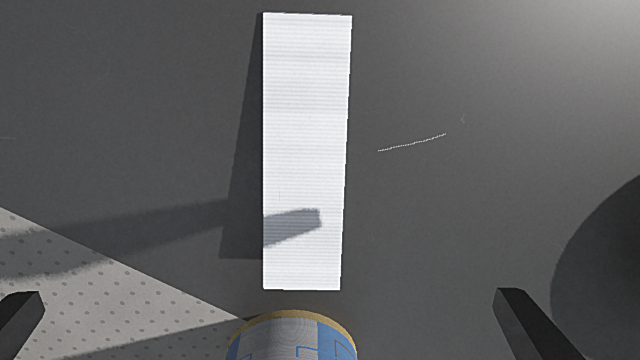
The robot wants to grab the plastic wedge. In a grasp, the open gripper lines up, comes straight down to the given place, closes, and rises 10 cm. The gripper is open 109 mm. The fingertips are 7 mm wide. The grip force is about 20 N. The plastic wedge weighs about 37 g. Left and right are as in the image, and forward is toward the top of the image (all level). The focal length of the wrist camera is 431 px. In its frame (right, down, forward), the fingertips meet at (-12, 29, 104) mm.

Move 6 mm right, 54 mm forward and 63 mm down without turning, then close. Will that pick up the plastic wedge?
No.
